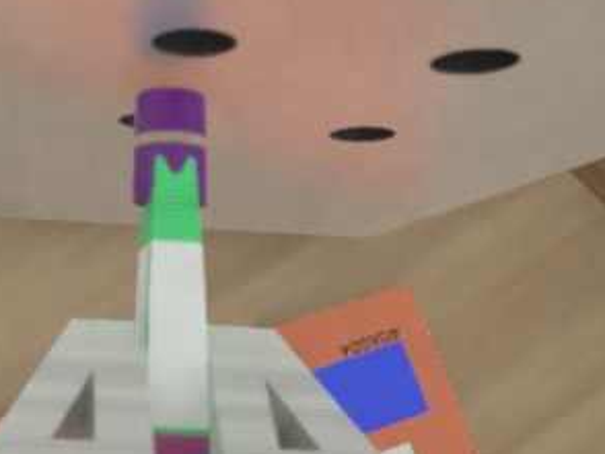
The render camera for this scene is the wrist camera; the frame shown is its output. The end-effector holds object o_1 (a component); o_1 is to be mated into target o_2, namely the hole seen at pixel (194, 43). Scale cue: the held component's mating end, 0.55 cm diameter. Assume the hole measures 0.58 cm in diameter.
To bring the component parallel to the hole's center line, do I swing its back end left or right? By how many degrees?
0.0°
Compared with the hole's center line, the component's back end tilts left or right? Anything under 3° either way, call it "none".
none
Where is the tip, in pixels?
(170, 96)
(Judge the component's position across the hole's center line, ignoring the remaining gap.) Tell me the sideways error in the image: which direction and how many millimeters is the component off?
Left, 1.8 mm
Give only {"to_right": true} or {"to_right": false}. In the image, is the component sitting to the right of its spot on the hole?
{"to_right": false}
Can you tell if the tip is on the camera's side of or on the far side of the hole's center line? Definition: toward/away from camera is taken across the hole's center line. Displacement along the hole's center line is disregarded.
Far side
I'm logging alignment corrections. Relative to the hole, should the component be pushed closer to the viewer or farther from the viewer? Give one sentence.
It should be pushed closer to the viewer.
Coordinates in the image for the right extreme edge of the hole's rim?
(235, 43)
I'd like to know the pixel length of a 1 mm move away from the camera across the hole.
4.8
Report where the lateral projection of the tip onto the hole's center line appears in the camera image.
(194, 68)
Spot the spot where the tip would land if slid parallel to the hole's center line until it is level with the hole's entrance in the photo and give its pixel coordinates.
(170, 74)
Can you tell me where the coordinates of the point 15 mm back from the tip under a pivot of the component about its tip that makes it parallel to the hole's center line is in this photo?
(168, 298)
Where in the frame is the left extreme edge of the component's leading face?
(135, 96)
